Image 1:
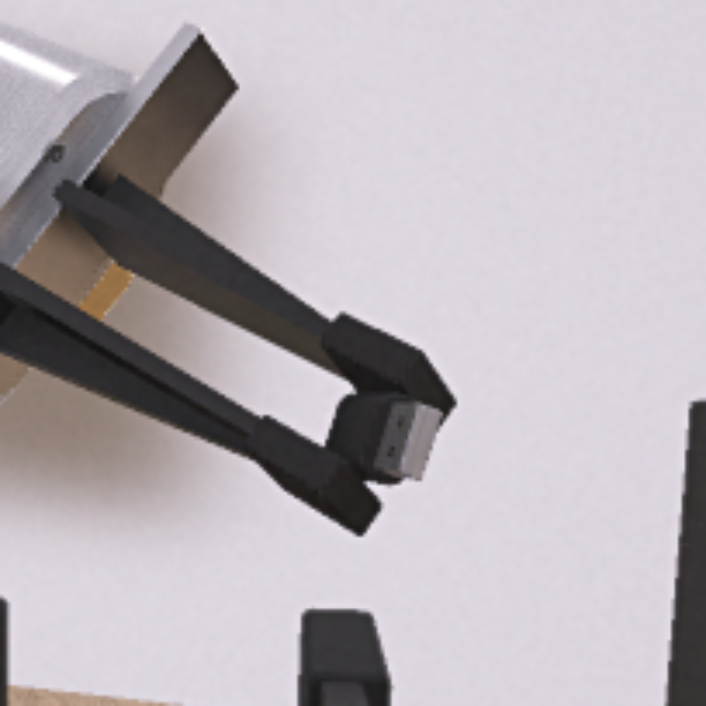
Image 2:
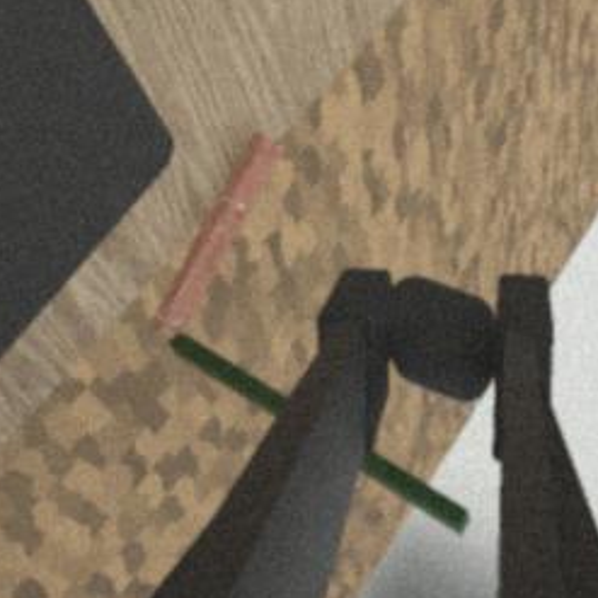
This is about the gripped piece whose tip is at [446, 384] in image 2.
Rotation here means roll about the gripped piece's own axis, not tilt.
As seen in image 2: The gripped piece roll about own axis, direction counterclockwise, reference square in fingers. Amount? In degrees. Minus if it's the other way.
-18.8
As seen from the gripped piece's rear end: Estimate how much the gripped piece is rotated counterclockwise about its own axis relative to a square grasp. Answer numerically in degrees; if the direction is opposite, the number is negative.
-18.8
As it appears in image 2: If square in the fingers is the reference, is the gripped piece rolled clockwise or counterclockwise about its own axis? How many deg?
Clockwise, 18.8 deg
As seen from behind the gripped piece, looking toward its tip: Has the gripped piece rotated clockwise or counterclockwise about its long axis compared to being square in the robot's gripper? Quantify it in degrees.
Clockwise, 18.8 deg
